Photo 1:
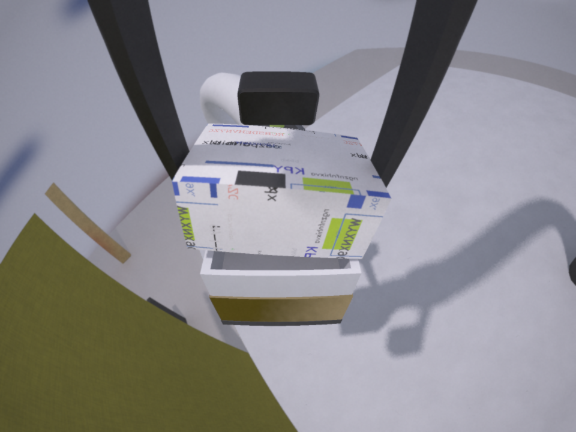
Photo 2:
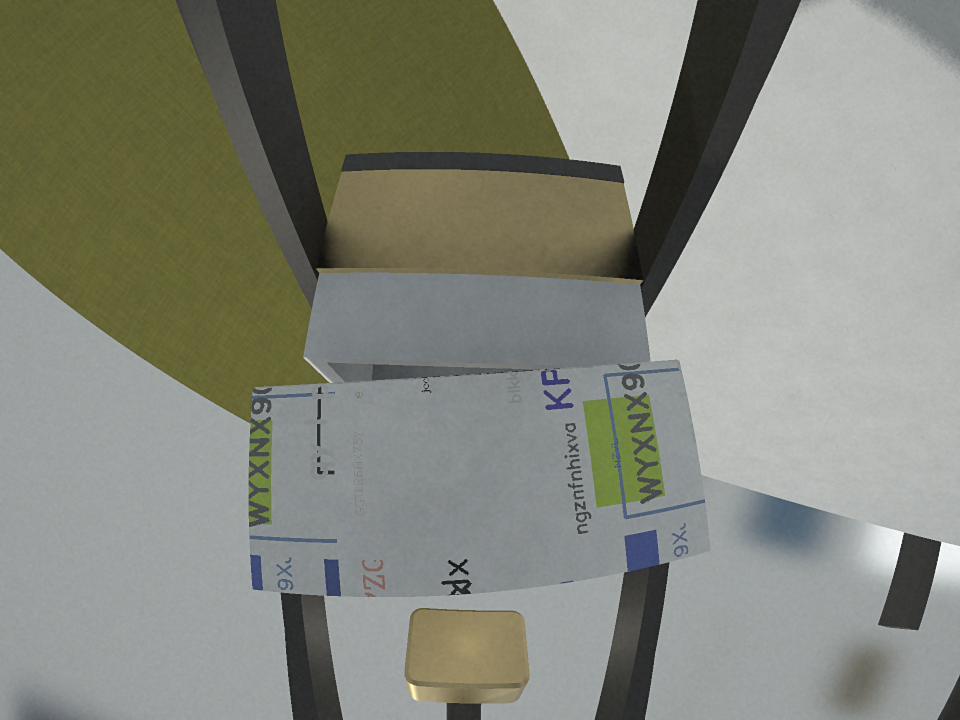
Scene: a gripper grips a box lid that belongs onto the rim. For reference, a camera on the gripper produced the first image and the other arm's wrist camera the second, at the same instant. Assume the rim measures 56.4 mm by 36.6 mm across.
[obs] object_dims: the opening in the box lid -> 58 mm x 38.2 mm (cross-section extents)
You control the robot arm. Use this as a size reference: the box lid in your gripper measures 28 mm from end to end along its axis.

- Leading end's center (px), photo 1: (276, 214)
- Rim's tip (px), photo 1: (280, 235)
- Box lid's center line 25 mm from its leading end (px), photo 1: (283, 158)
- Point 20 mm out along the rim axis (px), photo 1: (280, 194)
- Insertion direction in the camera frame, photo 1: [-0.01, 0.73, 0.69]
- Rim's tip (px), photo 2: (475, 393)
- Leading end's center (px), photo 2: (468, 410)
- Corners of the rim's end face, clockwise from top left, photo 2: (303, 357), (651, 368), (589, 415), (357, 408)
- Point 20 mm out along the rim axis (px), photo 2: (473, 497)
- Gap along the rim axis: 4.8 mm
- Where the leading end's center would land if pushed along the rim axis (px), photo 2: (469, 384)
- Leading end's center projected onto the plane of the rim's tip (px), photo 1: (277, 223)
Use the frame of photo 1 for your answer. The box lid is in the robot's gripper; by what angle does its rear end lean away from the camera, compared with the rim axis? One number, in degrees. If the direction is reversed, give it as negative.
1
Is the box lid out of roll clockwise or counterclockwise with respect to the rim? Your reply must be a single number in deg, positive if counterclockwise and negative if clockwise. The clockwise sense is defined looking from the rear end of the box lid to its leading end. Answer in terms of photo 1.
0
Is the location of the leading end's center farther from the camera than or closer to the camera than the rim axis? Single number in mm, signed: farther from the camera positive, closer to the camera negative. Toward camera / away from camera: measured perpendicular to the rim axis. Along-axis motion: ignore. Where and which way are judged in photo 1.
6.6
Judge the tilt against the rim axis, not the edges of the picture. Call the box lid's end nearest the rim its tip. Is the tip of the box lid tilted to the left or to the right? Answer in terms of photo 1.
The tip is tilted to the left.
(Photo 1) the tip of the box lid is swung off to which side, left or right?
left
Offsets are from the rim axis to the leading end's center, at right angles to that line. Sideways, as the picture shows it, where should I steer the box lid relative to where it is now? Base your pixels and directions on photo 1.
Further right
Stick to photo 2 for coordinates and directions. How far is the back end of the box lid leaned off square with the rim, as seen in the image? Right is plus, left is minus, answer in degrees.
6°
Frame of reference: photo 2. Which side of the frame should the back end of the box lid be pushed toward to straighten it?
Left
